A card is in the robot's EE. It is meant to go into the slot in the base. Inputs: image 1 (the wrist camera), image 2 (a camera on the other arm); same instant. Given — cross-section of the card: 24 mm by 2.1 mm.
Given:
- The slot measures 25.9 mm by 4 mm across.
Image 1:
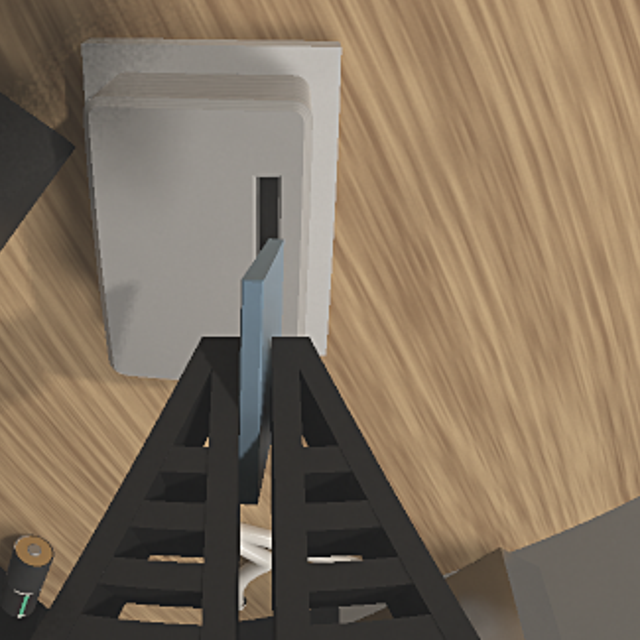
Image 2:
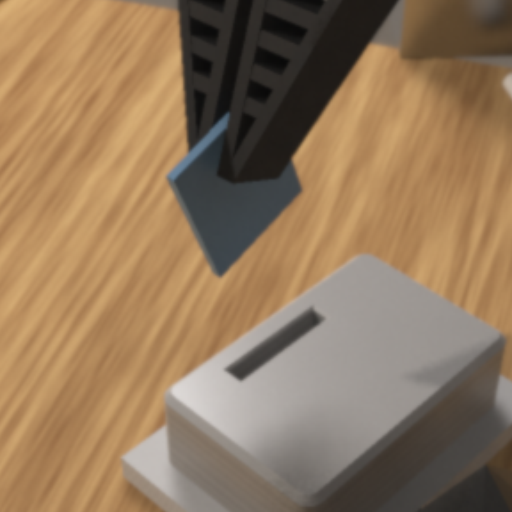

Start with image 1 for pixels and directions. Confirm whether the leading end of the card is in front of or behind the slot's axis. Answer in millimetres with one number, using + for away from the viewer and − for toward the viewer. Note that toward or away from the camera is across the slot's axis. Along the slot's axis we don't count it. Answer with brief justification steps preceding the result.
Image 1: leading end at (274, 321), slot at (266, 242)
Image 2: leading end at (258, 231), slot at (278, 342)
Let g be the gap along the axis, d the offset away from image 1's camera, and s the offset to the right in image 1
s ≈ 2.3 mm
In image 1 it looks 11.3 mm out along the axis: 0.48 g + 0.88 d - 0.02 s = 11.3
In image 2 it looks 21.0 mm out along the axis: 0.71 g + 0.48 d + 0.51 s = 21.0
Solving: g = 30.4 mm, d = -3.7 mm
Answer: -3.7
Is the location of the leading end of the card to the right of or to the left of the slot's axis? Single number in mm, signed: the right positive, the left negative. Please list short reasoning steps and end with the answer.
Leading end at (274, 321), slot at (266, 242)
Gap along the axis ≈ 30.2 mm
Pushed straight in, it lands at (280, 226)
Its miss has a component of 12.6 px to the right
Scale that way ≈ 5.45 px/mm
Offset = 12.6 / 5.45 = 2.3 mm
Answer: 2.3
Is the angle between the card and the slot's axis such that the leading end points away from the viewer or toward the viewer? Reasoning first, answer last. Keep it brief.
If it were straight, the card would be seen about 35° from end-on
It's seen about 15° from end-on
Its tail end leans 35 - 15 = 20° toward the viewer, so its leading end points away from the viewer
Answer: Away
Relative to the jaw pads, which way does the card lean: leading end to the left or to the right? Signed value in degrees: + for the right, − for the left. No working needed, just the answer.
6
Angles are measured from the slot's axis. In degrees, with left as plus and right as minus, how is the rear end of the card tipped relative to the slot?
+4°
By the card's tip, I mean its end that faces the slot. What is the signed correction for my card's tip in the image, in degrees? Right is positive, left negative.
-4°
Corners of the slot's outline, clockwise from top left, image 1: (256, 178), (278, 178), (276, 299), (255, 299)
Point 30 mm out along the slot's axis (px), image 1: (256, 338)
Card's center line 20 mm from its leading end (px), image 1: (261, 363)
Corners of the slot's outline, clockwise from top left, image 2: (227, 369), (313, 307), (327, 316), (241, 379)
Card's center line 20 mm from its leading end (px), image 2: (233, 171)
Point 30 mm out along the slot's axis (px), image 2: (280, 230)
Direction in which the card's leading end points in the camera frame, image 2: [0.19, 0.53, 0.83]
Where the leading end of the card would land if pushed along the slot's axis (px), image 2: (258, 344)
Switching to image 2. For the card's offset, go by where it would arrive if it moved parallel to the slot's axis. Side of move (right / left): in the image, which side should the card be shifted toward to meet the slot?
Right
